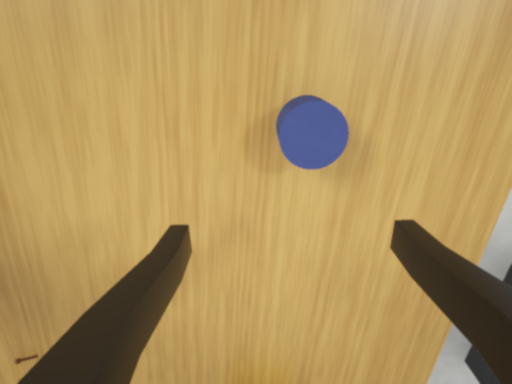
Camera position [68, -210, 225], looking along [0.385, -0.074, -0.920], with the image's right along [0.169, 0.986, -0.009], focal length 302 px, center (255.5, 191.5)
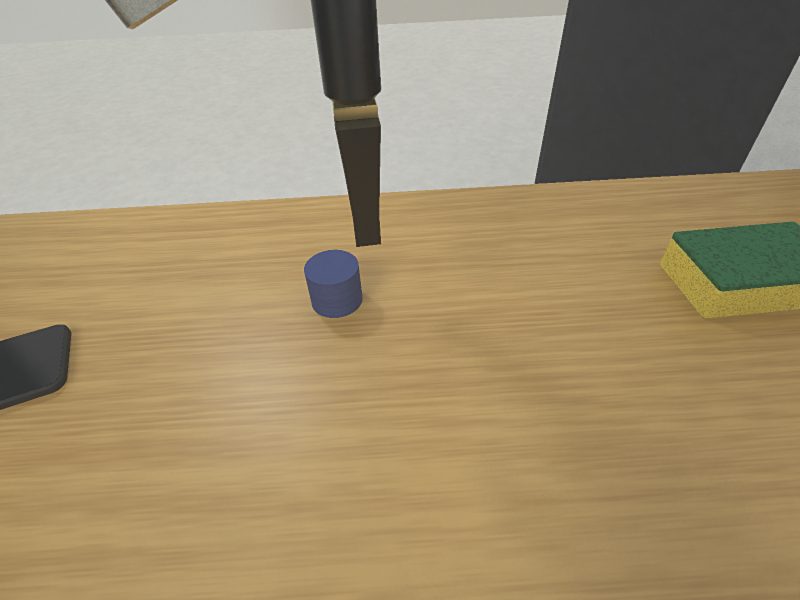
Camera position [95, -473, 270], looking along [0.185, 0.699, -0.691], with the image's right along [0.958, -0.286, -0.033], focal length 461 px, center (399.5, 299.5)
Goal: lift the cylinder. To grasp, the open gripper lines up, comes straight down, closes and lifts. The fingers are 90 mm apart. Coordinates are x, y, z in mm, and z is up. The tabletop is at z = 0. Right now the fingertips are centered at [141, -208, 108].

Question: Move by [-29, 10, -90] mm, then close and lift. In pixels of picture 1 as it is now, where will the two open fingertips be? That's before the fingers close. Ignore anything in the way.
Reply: [220, 131] and [352, 127]

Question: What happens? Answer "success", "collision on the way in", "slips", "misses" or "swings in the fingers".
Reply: success
